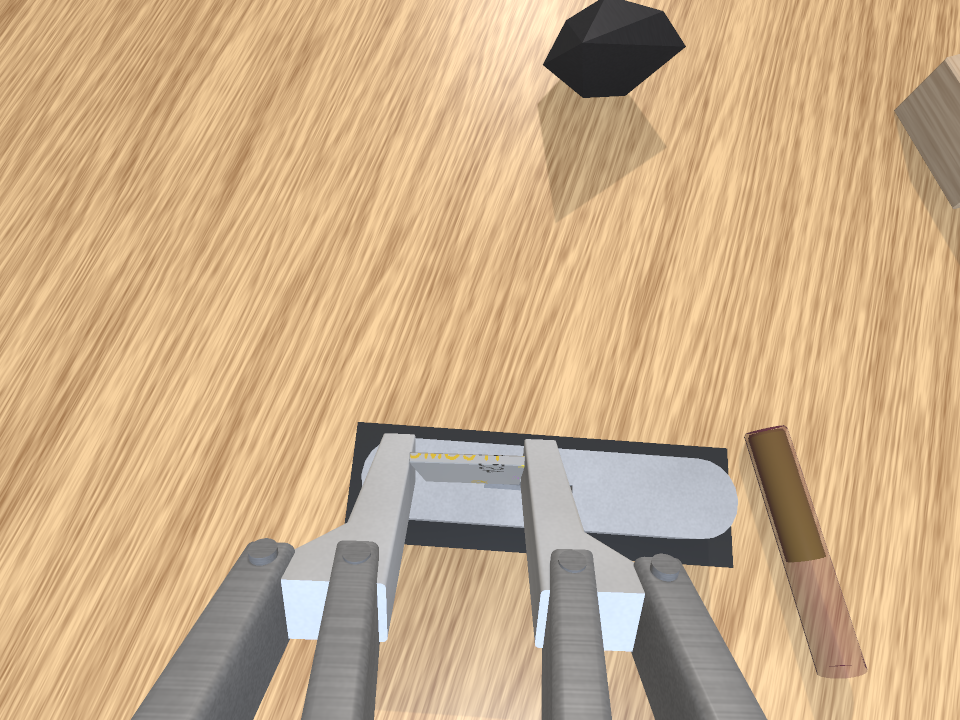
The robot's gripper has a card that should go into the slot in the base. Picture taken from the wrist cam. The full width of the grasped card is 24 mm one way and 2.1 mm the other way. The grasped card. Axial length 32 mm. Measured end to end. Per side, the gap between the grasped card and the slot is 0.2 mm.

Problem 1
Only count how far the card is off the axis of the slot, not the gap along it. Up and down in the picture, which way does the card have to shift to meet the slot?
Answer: Down
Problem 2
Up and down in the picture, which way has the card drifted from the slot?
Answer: Up
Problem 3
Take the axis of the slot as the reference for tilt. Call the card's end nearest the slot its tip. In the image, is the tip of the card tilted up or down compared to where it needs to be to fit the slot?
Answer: down
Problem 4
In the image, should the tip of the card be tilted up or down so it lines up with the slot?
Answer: up
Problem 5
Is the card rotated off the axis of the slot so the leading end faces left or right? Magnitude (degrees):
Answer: right, 2.8°
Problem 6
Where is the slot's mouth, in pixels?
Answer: [528, 486]
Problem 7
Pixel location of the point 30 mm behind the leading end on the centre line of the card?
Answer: [467, 460]
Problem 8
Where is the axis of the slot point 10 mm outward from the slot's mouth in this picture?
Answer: [532, 483]
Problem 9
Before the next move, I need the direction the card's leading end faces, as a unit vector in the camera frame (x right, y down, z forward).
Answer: [0.03, 0.32, 0.95]
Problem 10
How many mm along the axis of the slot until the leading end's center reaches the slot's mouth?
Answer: Can't tell exactly from nearly end-on: about 0 to 18 mm. A side view would help.
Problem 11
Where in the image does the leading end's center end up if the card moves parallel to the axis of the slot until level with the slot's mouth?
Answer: [472, 482]
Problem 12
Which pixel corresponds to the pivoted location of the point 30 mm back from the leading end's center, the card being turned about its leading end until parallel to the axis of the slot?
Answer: [474, 465]
